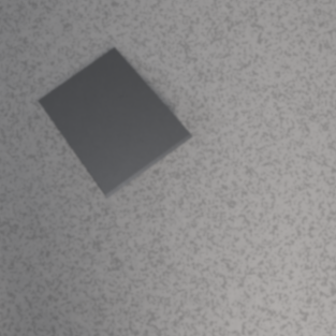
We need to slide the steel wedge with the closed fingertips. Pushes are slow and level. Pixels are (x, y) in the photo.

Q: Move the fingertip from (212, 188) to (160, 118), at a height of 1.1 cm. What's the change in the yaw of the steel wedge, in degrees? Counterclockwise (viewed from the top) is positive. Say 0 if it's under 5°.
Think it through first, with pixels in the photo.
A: In the photo, it goes mostly up.
The center of mass is at (119, 130).
The push's line passes right of the center of mass.
Pushing up, right of the center of mass, turns it counterclockwise.
Answer: 35
